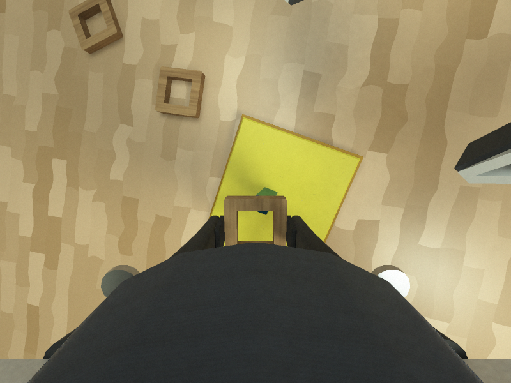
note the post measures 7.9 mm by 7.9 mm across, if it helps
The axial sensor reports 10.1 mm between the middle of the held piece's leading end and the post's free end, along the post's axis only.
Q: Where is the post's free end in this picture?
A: [261, 204]
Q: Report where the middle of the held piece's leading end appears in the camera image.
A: [255, 223]
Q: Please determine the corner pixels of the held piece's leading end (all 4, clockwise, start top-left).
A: [225, 195], [285, 195], [284, 251], [226, 251]
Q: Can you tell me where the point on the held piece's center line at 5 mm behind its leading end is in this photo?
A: [255, 227]
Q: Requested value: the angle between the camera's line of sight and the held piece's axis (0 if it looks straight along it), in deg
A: 20
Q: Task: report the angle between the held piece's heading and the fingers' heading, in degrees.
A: 0
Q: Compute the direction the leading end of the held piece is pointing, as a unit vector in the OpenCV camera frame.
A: [0.00, -0.23, 0.97]
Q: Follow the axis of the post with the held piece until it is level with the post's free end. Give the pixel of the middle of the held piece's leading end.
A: [259, 218]
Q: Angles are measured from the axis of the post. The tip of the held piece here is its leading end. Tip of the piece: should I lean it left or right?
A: Right.
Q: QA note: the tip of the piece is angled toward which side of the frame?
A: Left
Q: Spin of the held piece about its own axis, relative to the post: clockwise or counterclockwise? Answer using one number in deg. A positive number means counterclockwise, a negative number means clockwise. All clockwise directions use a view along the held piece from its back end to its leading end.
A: 19
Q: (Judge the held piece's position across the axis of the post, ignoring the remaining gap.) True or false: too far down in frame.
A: True
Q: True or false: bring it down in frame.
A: False
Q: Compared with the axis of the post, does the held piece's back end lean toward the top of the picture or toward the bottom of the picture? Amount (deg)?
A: 3° down
